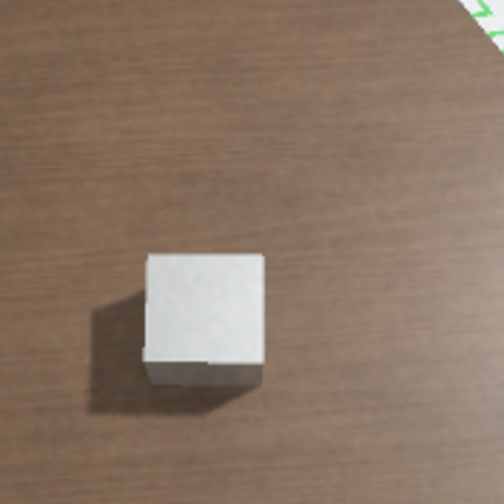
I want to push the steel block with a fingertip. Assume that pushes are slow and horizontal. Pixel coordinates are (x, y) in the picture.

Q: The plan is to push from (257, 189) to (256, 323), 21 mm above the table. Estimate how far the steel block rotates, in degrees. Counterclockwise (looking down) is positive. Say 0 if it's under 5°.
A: -43
